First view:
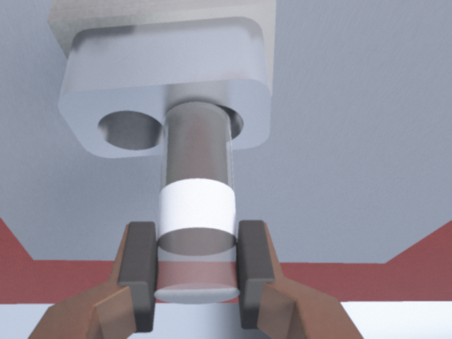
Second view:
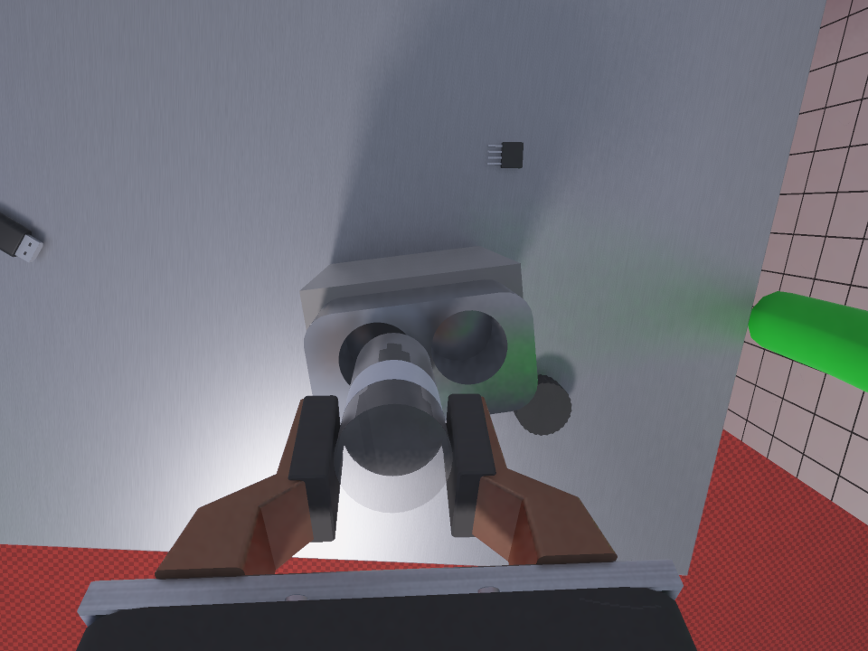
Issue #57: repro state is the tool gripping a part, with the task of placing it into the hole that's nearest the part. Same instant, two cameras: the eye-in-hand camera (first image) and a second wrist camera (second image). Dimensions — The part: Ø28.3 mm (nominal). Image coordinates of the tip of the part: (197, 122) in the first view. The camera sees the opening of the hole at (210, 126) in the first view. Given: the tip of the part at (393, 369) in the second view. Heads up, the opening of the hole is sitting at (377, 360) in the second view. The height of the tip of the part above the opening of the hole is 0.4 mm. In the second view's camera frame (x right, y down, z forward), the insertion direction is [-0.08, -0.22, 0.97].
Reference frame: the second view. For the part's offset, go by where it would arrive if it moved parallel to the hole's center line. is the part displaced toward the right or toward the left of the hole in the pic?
toward the right
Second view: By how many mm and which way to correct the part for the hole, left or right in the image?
6.0 mm left
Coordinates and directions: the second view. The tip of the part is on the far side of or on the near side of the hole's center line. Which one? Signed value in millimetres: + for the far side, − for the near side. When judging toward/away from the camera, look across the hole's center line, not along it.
3.0
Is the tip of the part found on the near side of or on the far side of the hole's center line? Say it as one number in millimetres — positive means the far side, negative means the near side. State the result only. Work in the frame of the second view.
3.0
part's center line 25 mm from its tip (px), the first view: (197, 172)
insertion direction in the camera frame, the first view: [-0.04, -0.85, 0.52]
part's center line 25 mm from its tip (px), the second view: (393, 391)
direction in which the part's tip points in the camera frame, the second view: [-0.08, -0.22, 0.97]
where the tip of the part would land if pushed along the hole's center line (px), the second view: (393, 368)
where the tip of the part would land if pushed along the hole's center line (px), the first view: (197, 121)
